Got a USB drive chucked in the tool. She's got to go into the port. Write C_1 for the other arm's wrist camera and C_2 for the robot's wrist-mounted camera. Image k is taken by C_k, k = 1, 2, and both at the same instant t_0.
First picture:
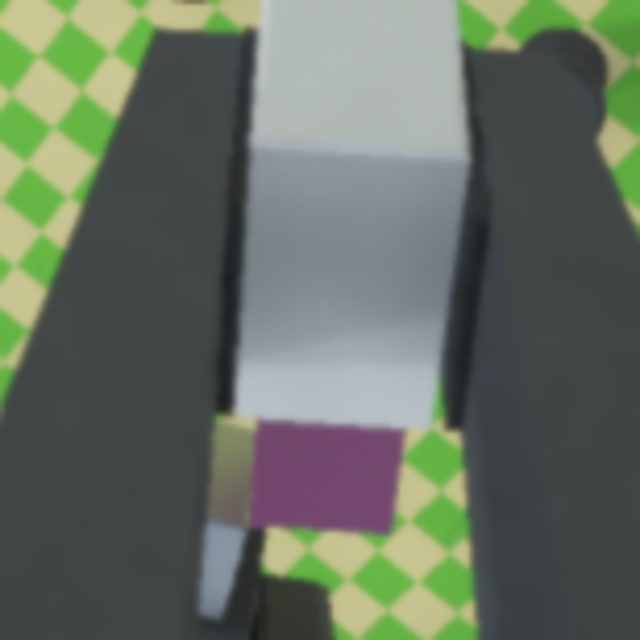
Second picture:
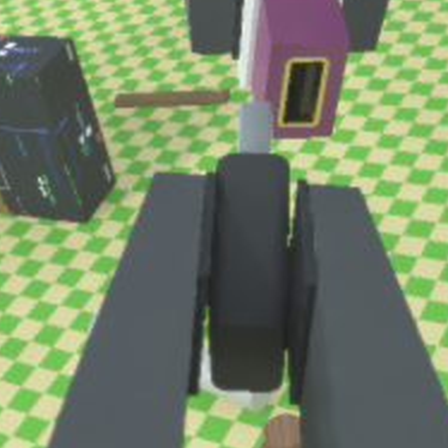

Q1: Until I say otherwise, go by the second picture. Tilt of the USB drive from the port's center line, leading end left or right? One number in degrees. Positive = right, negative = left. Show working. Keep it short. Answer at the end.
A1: Leading end at [256, 130]
30 mm back along its center line: [249, 291]
If it were straight, that would be at [280, 293]
The difference has a component of 30.8 px left
At about 7.78 px/mm, that's 30.8 / 7.78 = 4.0 mm
Its tail end leans asin(4.0 / 30) = 8° that way, so its leading end points right
So: +8
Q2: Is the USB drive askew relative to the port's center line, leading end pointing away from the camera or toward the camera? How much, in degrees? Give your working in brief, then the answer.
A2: If it were straight, the USB drive would be seen about 45° from end-on
It's seen about 43° from end-on
Its tail end leans 45 - 43 = 2° toward the camera, so its leading end points away from the camera
So: Away, 2°
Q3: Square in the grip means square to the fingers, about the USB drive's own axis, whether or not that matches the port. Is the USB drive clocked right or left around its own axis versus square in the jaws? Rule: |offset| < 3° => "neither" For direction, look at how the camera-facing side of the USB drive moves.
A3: Left
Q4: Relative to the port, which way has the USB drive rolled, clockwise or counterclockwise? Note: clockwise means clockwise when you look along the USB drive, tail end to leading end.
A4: Counterclockwise
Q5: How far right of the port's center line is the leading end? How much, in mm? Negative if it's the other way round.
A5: -7.7
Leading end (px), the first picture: [230, 472]
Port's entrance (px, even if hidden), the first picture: [322, 445]
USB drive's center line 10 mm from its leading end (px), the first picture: [210, 549]
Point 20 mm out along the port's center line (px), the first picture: [306, 601]
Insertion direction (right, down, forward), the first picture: [0.04, -0.79, -0.61]
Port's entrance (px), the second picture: [302, 93]
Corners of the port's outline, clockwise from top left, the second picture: [291, 61], [324, 61], [313, 123], [282, 123]
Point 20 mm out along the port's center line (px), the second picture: [322, 191]
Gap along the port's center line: 5.9 mm
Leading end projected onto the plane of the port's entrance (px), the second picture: [251, 103]
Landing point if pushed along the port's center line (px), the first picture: [233, 423]
